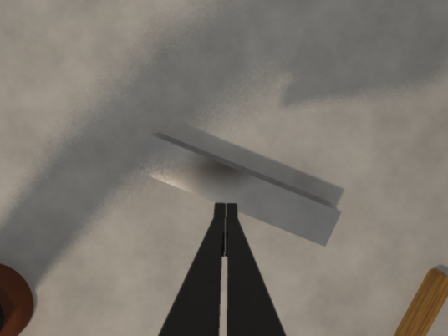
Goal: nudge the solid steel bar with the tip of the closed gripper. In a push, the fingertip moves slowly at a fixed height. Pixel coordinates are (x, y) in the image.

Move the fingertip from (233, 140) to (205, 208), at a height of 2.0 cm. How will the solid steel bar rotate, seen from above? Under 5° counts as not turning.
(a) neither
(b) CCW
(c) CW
b
